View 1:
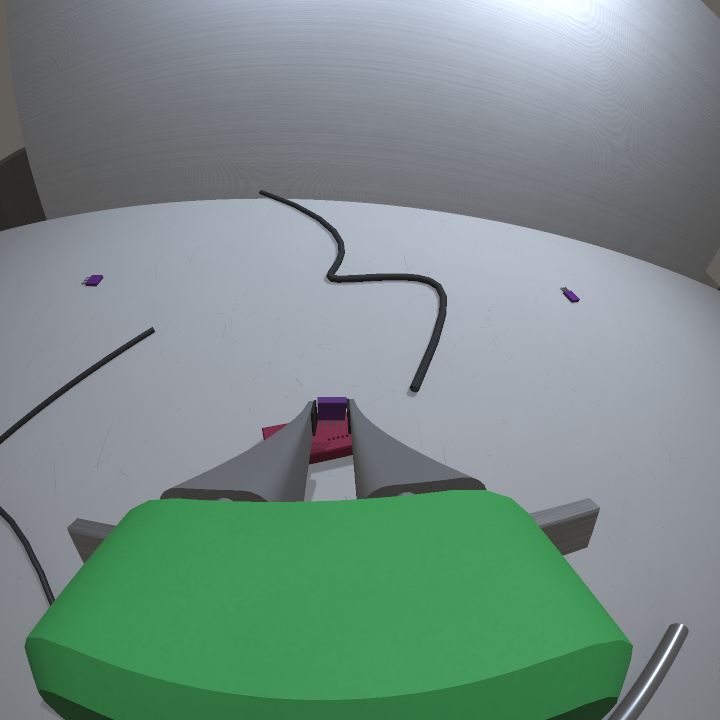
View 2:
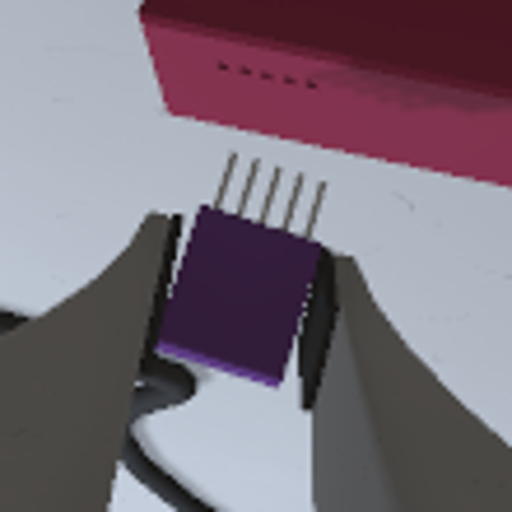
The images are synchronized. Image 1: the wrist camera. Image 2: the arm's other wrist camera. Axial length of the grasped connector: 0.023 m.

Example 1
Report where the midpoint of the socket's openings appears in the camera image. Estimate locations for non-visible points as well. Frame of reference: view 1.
[338, 437]
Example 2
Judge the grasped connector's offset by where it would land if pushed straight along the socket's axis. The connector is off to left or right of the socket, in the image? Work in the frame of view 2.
Right
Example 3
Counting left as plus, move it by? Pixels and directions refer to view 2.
4 mm
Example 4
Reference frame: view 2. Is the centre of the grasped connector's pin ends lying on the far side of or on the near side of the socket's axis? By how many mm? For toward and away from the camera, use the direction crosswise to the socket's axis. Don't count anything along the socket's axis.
Far side, 3 mm
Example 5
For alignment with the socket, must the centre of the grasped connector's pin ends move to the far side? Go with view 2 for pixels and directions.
No
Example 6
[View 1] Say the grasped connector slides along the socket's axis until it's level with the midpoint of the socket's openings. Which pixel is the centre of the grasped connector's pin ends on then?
[330, 433]
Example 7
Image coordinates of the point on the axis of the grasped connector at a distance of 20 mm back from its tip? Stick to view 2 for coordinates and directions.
[226, 335]
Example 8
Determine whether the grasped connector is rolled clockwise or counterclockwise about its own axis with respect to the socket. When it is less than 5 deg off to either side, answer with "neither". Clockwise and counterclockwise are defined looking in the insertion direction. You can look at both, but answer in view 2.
Clockwise
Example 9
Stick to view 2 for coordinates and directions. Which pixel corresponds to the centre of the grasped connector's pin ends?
[279, 168]
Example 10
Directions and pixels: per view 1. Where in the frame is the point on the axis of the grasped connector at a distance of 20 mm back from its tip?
[331, 403]
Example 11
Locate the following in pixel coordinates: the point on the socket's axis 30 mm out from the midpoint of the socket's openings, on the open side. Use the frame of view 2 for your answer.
[186, 325]
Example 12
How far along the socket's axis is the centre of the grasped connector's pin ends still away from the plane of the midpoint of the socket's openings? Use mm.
9 mm
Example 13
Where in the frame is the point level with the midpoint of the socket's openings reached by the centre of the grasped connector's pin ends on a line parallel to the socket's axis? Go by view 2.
[300, 98]
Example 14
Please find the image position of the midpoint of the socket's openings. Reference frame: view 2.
[267, 76]
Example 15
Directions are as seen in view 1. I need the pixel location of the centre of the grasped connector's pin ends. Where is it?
[330, 425]
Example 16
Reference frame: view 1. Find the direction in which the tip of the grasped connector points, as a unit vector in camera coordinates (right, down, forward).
[-0.10, 0.66, 0.75]
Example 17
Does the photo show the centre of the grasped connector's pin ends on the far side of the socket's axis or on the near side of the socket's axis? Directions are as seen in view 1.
Far side
